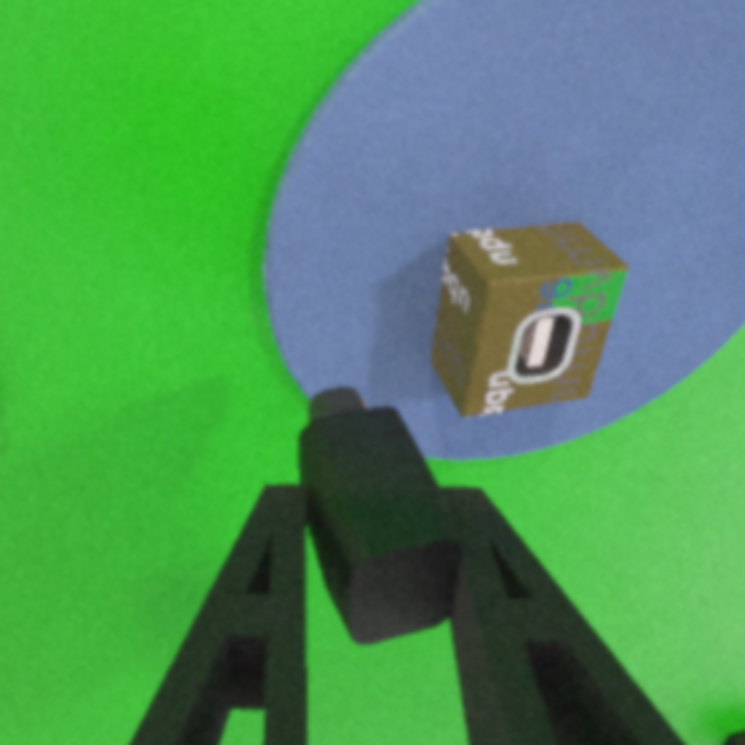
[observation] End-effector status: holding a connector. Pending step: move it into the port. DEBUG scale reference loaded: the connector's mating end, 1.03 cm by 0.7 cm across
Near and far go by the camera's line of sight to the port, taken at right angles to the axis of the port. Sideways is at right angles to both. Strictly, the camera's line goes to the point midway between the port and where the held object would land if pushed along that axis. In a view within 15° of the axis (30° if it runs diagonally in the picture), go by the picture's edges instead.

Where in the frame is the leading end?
(333, 418)

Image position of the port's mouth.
(543, 346)

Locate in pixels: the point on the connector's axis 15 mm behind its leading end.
(373, 515)

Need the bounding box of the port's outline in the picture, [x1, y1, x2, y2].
[514, 313, 573, 377]

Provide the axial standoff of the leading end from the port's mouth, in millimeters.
1.9 mm

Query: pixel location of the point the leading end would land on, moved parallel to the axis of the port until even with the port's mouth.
(329, 407)

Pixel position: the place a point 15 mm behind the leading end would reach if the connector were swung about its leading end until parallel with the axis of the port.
(369, 526)

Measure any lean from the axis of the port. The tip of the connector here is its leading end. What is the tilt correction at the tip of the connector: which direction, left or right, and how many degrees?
Right, 4°

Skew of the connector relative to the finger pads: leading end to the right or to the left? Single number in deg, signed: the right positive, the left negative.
-14

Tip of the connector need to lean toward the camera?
Yes

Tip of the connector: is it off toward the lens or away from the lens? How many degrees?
Away from the lens, 5°

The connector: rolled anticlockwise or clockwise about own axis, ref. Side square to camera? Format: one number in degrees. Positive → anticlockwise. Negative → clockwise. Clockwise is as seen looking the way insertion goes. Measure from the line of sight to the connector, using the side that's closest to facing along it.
-18

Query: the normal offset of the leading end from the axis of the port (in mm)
30.6 mm
